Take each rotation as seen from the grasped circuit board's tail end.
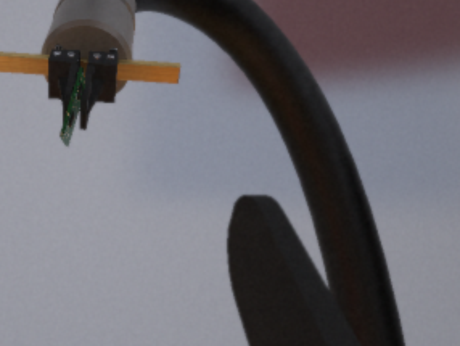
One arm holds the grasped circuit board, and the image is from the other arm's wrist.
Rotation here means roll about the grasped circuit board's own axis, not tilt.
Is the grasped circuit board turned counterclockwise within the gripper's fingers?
Yes
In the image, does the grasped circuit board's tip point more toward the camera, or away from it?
Toward
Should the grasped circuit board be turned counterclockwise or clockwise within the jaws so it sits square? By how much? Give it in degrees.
Clockwise, 11.7°
